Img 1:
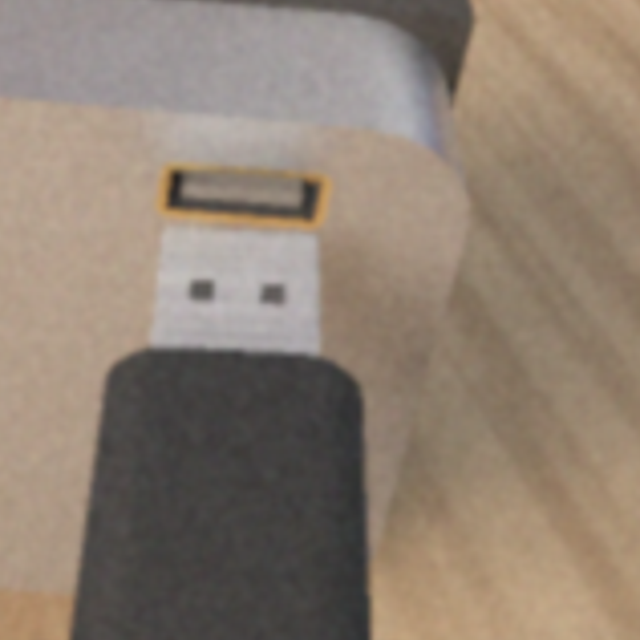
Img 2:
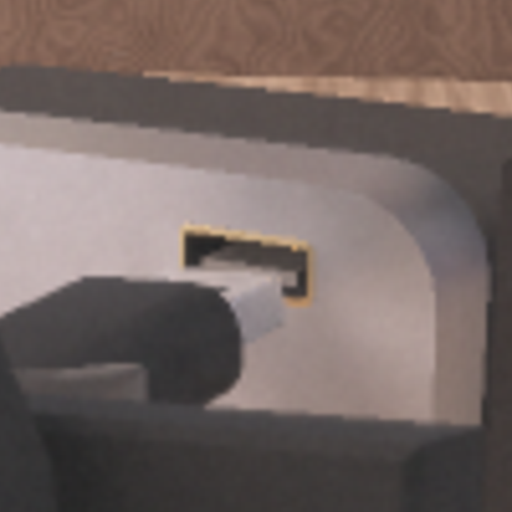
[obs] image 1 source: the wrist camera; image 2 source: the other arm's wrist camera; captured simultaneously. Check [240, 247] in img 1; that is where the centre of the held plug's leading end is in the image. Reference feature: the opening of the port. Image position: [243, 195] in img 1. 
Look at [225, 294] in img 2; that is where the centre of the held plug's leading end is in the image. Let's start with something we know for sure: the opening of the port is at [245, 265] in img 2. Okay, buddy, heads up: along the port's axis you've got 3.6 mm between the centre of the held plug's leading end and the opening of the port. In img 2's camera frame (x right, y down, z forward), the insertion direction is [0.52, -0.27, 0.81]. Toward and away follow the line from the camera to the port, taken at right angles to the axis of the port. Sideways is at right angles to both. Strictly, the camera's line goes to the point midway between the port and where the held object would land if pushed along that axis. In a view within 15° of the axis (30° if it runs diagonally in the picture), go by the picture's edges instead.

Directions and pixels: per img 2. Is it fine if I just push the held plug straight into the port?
No. Tilt the held plug's tail end 3.4° toward the camera, pivoting on its tip. Roll it 6.3° clockwise, as seen from its tail end. Move the held plug 1 mm up in the image and 1 mm toward the camera. Then guide it straight in.
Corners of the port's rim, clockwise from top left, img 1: [169, 167], [324, 180], [315, 222], [164, 210]
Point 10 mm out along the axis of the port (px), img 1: [245, 303]
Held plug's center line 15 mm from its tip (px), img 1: [231, 431]
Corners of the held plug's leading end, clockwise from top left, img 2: [166, 267], [282, 273], [287, 323], [171, 315]
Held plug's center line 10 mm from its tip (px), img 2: [165, 327]
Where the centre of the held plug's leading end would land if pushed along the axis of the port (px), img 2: [244, 284]
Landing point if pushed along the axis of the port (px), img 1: [239, 211]
